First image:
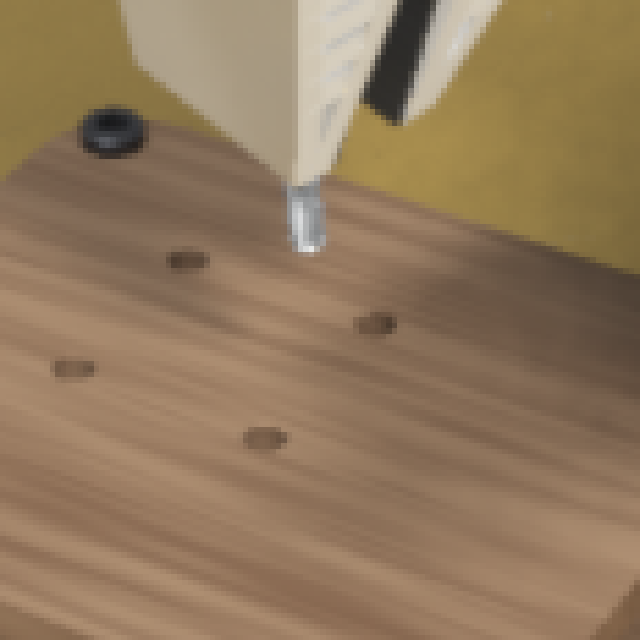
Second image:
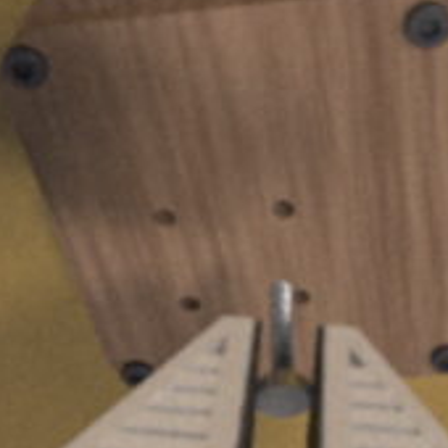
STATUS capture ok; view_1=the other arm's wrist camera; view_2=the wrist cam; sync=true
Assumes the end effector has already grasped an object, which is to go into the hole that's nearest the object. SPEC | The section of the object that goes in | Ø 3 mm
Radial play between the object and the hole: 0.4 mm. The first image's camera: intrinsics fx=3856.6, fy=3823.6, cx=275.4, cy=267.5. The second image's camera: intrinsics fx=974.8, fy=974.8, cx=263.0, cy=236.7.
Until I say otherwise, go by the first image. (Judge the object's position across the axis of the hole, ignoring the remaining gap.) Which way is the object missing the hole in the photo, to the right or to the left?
It's missing it to the right.
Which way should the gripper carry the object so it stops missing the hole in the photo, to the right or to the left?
It should carry it to the left.
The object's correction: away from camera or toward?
Away from the camera.
